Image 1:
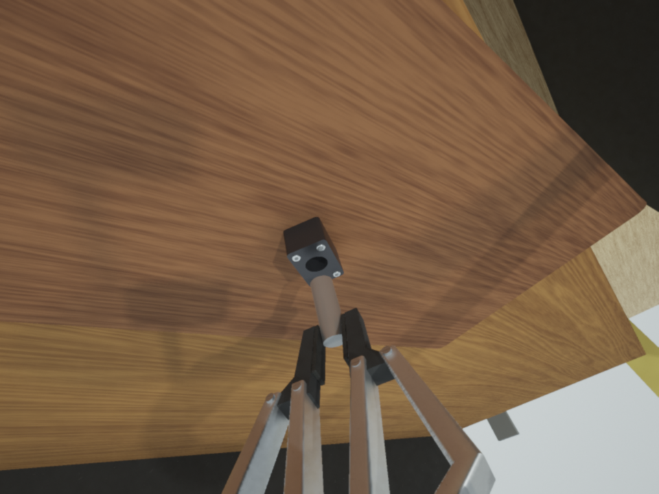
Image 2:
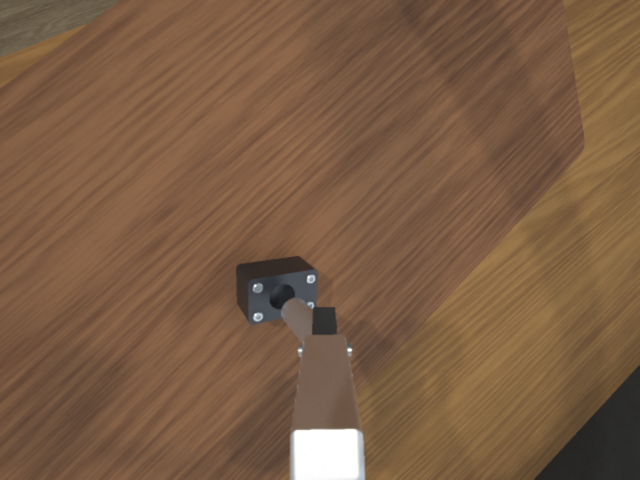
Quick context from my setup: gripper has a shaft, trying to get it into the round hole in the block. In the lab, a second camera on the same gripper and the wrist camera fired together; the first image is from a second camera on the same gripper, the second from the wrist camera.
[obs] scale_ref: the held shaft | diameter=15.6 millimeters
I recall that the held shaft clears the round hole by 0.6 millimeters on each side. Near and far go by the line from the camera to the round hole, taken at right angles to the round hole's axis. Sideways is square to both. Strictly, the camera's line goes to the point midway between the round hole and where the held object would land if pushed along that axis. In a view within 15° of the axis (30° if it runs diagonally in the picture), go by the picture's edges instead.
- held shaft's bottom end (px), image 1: (321, 282)
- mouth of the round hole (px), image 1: (316, 264)
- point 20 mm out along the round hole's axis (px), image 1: (322, 285)
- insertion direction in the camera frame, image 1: [-0.22, -0.70, 0.68]
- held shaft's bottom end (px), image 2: (293, 310)
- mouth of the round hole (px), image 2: (282, 296)
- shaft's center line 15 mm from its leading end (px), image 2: (305, 323)
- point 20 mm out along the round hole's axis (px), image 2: (295, 312)
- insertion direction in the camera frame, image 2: [-0.47, -0.30, 0.83]
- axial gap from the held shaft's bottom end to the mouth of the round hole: 17.3 mm
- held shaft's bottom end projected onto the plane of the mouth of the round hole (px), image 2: (282, 297)
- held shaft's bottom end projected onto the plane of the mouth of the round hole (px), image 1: (316, 264)
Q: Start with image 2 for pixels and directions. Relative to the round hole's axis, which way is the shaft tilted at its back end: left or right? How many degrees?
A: 0°
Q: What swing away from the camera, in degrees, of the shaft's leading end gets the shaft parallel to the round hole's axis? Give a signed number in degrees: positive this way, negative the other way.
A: 0
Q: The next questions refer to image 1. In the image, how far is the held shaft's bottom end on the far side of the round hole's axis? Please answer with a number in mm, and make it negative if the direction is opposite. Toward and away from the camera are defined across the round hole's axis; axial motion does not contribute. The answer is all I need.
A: -0.2
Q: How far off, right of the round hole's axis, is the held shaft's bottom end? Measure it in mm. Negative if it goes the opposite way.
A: -0.1
